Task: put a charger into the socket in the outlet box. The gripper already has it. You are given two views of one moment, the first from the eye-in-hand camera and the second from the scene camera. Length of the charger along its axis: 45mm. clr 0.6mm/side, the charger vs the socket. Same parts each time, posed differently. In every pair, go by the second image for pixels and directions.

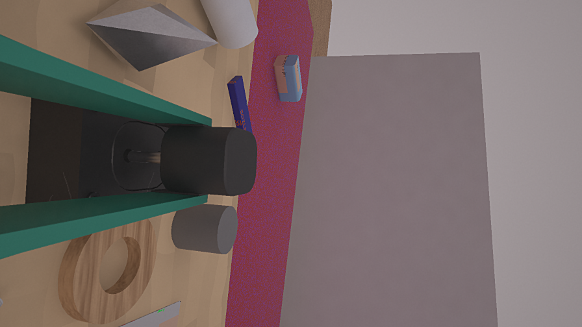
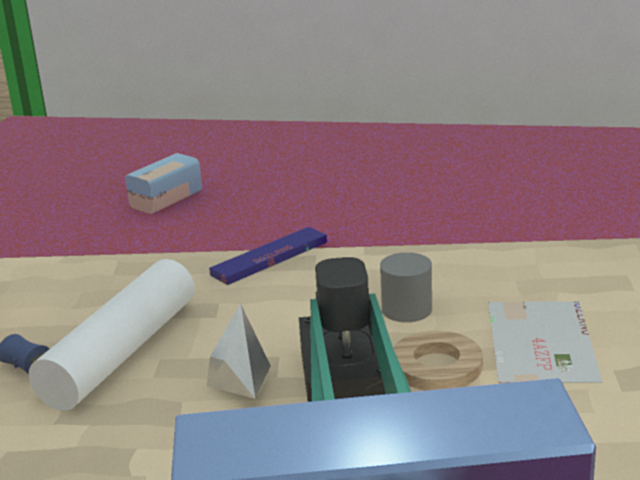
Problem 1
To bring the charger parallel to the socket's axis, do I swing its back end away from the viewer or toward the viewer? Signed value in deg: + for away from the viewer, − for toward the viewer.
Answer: 0.1
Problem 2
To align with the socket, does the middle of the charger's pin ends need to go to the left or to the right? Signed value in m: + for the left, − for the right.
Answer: 0.0002
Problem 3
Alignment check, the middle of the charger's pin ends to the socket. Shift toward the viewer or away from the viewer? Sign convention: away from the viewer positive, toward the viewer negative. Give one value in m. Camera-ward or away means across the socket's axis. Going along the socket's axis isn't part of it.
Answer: -0.0003
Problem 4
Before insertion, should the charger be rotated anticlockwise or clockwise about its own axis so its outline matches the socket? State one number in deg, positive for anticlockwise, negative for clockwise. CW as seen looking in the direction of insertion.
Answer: 0.0
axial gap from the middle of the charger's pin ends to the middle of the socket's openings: 0.0007 m

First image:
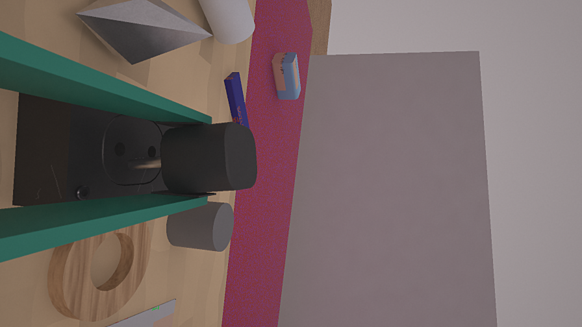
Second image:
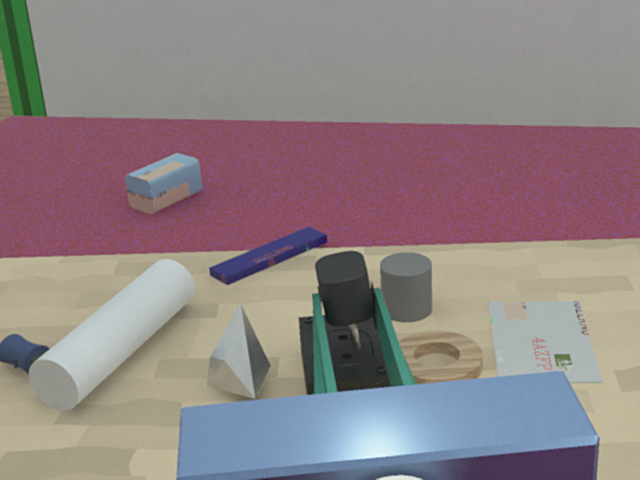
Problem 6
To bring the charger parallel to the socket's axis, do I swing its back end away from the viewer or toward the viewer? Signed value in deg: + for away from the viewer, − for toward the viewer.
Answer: 0.1
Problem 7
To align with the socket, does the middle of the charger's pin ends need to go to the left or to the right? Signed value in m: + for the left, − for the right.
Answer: 0.0055
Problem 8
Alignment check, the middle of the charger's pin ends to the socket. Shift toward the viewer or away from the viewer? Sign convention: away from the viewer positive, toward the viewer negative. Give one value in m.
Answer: -0.0034
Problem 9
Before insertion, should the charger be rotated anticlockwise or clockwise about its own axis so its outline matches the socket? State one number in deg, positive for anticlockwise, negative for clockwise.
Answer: 0.0
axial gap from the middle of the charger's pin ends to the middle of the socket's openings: 0.0026 m

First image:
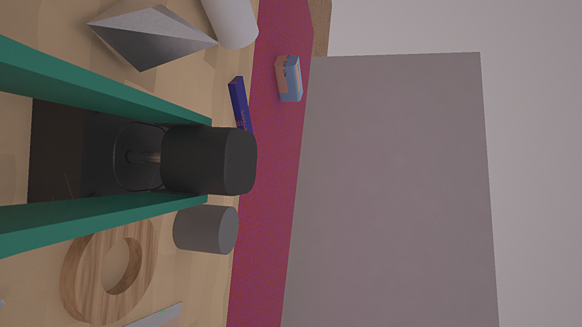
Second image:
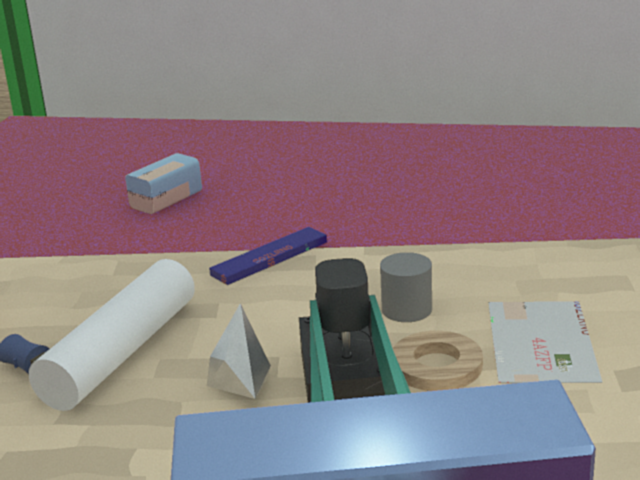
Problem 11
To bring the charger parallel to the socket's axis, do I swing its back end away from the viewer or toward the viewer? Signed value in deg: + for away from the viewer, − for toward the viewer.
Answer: -0.1
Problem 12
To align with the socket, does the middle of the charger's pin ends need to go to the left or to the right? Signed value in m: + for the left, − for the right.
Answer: -0.0001
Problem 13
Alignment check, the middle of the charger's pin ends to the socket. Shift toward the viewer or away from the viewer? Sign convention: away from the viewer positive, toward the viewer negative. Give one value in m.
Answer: -0.0001
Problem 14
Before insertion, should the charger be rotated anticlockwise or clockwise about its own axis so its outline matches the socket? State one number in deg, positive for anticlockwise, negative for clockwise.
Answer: 0.0
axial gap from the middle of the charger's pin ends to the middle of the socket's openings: 0.0002 m

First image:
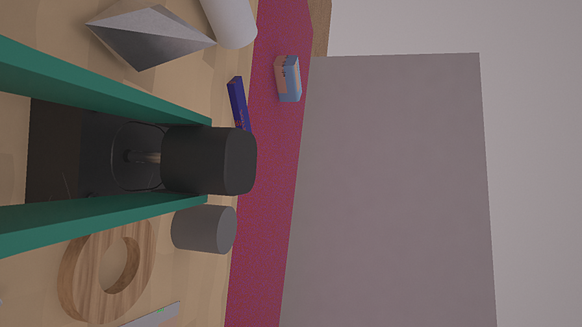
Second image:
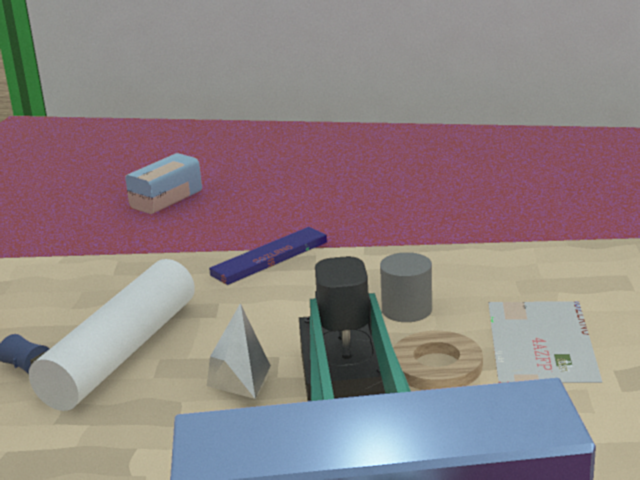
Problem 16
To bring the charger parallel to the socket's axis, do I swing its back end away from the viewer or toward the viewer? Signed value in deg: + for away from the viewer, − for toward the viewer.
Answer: 0.0
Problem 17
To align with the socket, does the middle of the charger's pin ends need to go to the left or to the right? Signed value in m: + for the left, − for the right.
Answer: 0.0000
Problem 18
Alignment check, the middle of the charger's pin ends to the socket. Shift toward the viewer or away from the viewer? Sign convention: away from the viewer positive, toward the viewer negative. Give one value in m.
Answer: 0.0000
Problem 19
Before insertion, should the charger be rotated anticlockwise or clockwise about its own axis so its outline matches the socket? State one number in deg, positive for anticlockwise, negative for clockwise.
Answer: 0.0
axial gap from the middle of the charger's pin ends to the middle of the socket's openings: 0.0013 m
